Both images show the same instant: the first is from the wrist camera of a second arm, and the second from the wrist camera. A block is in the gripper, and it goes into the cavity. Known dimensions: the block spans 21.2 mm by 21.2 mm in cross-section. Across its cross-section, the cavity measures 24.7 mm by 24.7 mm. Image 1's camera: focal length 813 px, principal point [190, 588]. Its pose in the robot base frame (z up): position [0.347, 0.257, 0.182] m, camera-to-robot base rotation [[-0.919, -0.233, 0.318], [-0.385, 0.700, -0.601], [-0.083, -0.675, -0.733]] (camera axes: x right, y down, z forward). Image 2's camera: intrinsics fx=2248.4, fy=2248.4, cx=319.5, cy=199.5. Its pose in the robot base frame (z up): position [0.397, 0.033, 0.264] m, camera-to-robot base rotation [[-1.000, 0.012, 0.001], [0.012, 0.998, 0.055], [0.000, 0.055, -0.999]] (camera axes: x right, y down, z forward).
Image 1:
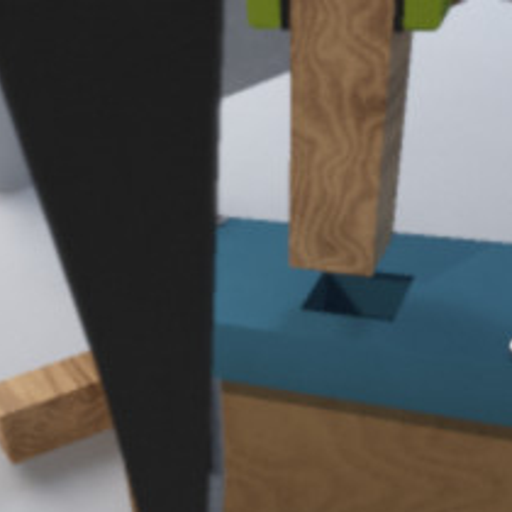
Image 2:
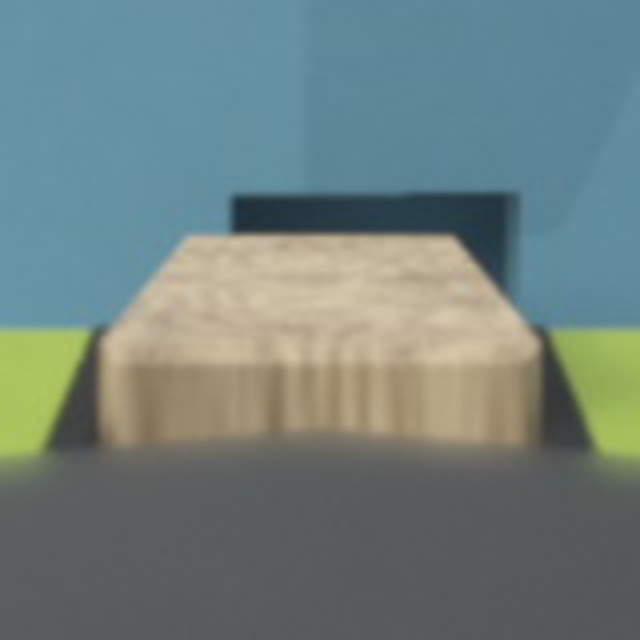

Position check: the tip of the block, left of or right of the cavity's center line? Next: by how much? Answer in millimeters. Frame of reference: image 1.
Left, 5 mm

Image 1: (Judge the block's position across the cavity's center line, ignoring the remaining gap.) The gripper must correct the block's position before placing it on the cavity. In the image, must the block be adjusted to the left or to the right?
To the right

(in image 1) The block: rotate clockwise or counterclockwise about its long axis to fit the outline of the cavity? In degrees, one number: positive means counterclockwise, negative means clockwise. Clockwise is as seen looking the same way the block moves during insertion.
0.7

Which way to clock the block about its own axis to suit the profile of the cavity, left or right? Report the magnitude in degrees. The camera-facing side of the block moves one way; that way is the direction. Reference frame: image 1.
Right, 0.7 degrees

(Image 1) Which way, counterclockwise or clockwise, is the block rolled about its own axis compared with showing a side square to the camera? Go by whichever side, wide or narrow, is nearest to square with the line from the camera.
Clockwise
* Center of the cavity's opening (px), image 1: [358, 292]
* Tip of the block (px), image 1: [341, 254]
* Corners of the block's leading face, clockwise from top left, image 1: [316, 234], [388, 241], [368, 276], [293, 267]
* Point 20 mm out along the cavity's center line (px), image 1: [363, 216]
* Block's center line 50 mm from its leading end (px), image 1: [353, 24]
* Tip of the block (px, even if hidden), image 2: [320, 366]
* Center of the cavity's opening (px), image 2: [376, 337]
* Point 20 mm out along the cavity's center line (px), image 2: [382, 368]
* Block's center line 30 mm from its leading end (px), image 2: [320, 424]
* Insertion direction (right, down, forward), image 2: [0.00, -0.05, 1.00]
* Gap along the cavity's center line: 10 mm
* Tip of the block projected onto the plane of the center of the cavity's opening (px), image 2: [320, 351]
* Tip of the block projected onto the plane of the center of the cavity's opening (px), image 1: [339, 292]

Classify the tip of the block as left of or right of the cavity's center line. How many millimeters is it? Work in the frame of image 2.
Left, 5 mm
